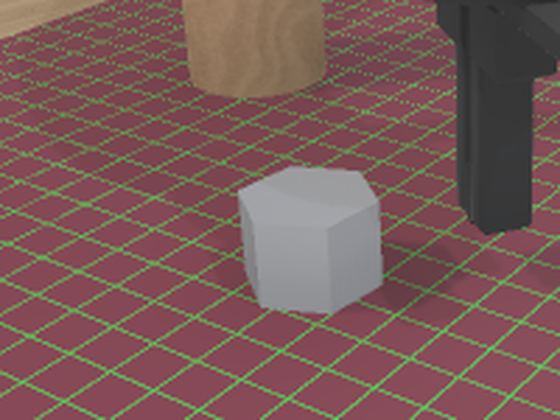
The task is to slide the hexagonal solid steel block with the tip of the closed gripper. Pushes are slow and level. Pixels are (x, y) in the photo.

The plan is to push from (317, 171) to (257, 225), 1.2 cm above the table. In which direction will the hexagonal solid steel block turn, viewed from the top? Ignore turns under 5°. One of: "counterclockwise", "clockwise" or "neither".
counterclockwise
